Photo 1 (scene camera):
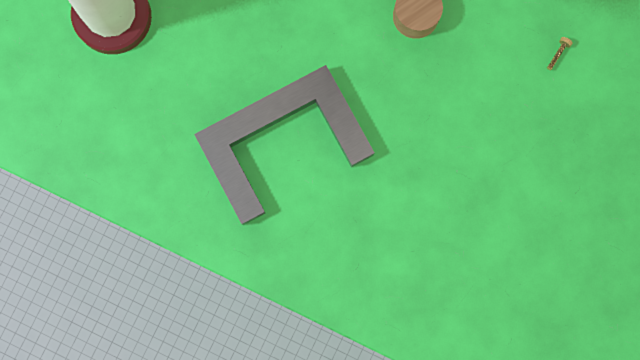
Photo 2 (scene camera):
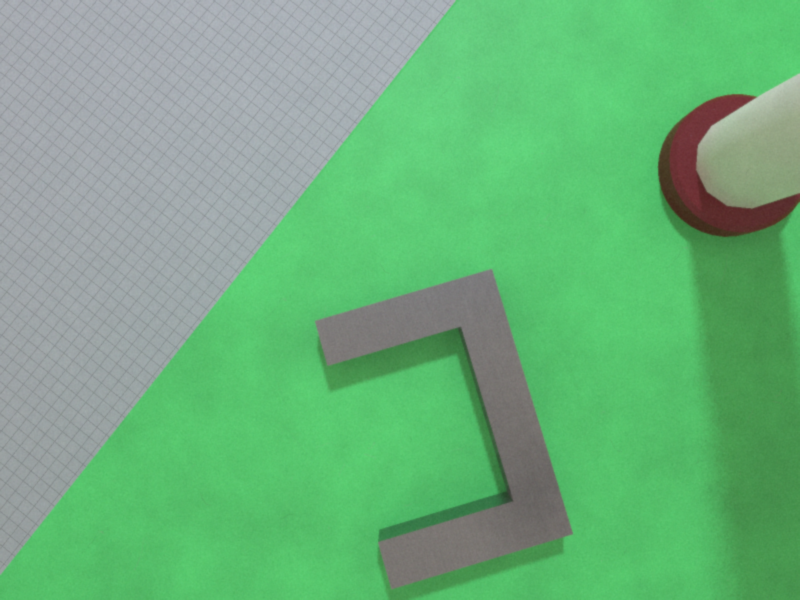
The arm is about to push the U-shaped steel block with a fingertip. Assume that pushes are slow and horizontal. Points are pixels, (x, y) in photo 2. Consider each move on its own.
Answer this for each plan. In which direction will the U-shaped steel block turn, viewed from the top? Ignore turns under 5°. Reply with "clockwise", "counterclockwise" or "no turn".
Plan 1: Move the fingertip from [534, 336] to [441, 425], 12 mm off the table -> counterclockwise
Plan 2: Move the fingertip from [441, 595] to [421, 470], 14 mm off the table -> clockwise
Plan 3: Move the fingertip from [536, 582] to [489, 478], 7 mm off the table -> no turn
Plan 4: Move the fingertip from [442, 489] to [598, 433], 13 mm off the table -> counterclockwise
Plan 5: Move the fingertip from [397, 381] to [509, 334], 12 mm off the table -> clockwise
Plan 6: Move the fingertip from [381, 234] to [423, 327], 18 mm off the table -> no turn
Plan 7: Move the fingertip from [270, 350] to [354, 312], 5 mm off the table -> clockwise
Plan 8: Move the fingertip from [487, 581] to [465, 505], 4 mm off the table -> no turn
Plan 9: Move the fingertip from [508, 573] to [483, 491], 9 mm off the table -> no turn
